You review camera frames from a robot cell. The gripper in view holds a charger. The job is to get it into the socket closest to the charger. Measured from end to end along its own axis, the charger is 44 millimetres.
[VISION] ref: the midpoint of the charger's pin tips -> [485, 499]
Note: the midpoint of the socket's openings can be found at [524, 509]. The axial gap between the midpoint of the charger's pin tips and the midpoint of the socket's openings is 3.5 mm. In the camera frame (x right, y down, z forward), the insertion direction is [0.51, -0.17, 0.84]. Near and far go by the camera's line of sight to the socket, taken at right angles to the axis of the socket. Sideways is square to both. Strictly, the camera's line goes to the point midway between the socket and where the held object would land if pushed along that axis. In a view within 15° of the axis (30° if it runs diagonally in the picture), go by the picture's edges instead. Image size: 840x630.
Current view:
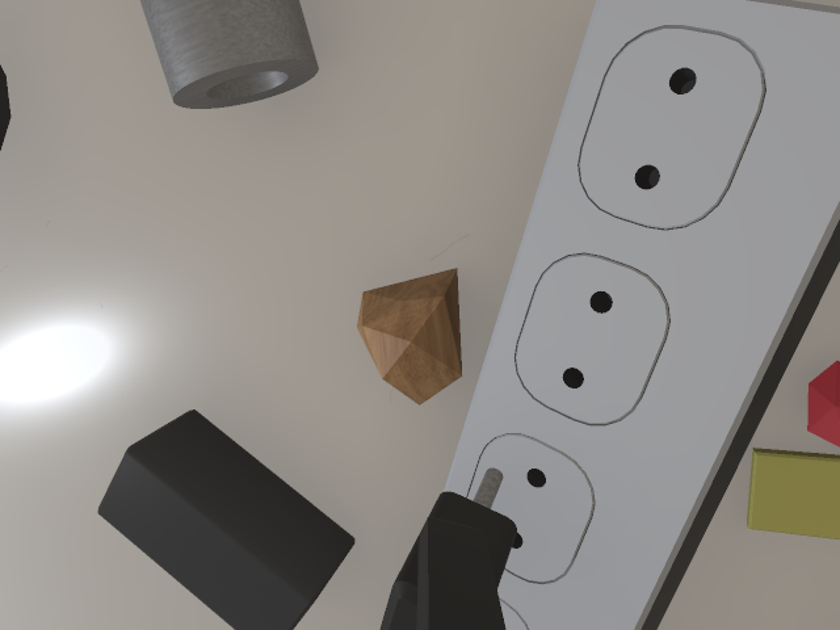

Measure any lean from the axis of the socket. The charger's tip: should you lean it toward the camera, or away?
away
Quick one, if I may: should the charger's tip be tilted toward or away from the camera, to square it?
Away
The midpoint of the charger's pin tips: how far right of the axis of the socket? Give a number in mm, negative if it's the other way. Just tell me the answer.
-8.6
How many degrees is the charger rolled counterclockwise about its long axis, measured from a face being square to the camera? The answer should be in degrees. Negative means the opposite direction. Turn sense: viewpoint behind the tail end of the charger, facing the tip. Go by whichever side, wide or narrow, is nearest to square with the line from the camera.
2
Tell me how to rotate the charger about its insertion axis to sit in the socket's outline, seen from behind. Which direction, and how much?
Counterclockwise, 3 degrees
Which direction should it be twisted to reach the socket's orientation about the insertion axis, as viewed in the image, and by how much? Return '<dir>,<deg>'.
counterclockwise,3
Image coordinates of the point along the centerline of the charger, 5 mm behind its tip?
[479, 513]
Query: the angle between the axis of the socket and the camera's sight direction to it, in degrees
34°
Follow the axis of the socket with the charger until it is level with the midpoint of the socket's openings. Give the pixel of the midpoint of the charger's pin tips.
[491, 493]
